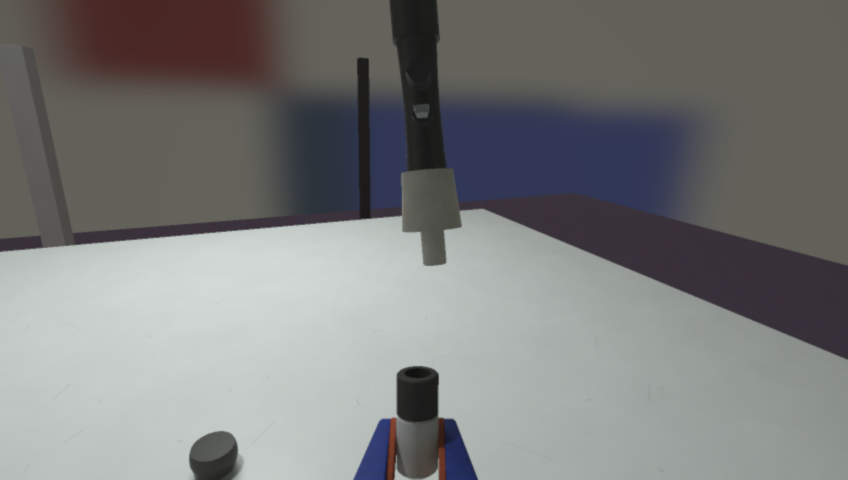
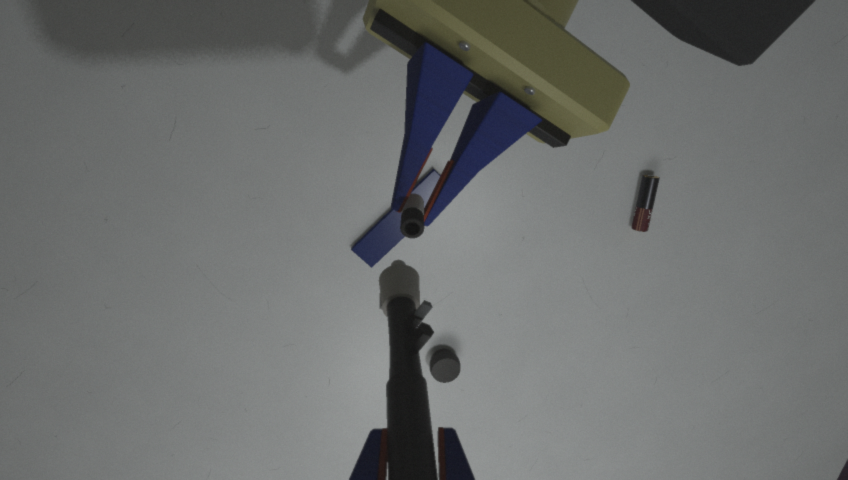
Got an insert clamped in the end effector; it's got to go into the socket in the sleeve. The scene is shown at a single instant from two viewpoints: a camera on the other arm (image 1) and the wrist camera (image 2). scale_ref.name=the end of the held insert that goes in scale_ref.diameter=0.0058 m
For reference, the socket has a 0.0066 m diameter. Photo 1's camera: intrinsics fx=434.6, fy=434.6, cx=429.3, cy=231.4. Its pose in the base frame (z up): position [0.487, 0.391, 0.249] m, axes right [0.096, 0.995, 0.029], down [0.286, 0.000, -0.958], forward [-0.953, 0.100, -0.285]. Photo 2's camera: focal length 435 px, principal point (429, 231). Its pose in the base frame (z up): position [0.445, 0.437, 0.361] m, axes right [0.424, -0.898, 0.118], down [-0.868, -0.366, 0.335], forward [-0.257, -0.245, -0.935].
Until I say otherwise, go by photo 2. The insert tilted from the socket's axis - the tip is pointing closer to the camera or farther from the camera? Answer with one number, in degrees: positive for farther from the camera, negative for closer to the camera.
-1

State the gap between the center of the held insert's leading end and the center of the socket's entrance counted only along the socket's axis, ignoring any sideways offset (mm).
26.5

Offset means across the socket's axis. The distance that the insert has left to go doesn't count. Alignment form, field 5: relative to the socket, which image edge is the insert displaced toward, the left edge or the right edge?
Left edge

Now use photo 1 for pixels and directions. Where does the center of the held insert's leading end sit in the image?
(435, 263)

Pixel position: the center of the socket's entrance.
(417, 373)

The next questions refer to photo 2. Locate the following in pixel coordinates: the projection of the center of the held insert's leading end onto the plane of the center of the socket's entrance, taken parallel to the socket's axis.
(401, 228)

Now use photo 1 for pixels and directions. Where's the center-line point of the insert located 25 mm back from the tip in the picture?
(426, 161)

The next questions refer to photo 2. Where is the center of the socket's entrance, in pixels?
(412, 228)

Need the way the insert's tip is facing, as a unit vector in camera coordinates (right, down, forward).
[-0.10, -0.55, 0.83]

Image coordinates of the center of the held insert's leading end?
(398, 265)

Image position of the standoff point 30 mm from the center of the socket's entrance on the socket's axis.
(410, 271)

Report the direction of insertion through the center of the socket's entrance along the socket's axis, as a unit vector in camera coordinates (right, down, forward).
[-0.02, -0.53, 0.85]

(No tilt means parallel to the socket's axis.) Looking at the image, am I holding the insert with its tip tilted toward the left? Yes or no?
Yes

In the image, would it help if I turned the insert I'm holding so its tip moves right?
Yes

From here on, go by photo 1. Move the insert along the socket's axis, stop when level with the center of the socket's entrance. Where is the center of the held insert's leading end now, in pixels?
(434, 369)

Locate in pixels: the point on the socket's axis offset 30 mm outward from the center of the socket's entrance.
(418, 250)
